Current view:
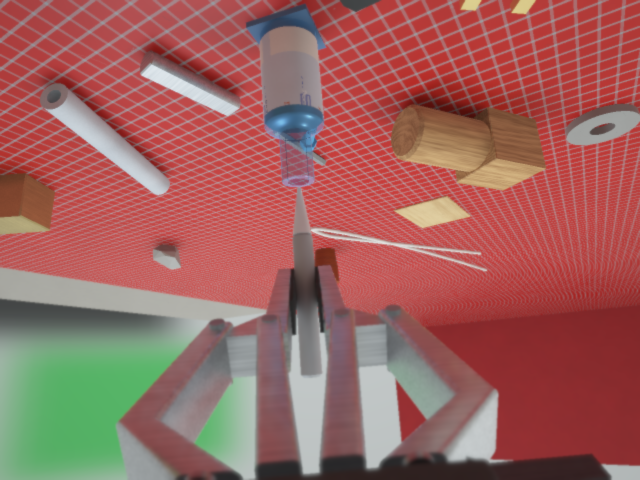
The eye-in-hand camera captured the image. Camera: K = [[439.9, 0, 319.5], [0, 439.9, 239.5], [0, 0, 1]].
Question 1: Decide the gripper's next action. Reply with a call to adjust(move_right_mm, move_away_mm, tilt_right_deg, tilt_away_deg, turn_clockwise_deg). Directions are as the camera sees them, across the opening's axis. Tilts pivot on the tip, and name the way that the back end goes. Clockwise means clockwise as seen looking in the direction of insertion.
adjust(-0.1, -0.2, 0, 0, 0)

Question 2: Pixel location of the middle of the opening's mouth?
(298, 182)

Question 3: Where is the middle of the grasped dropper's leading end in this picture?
(299, 188)

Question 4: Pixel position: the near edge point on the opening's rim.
(298, 178)

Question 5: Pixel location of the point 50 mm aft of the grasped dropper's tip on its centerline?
(307, 308)

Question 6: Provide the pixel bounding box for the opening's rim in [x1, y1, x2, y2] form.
[287, 178, 309, 185]

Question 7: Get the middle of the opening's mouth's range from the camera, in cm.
18.6 cm

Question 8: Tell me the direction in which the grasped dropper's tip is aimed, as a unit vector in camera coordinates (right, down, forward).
[-0.07, -0.97, 0.22]

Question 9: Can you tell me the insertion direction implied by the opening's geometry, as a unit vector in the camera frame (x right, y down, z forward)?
[-0.08, -0.97, 0.21]

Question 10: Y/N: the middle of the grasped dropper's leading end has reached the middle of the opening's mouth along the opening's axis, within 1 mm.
no

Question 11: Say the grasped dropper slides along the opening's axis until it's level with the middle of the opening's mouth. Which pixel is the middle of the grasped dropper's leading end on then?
(298, 182)

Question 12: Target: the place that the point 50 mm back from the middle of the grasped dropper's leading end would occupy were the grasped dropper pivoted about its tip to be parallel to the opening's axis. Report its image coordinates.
(308, 308)

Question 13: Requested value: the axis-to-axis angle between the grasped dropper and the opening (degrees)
1°
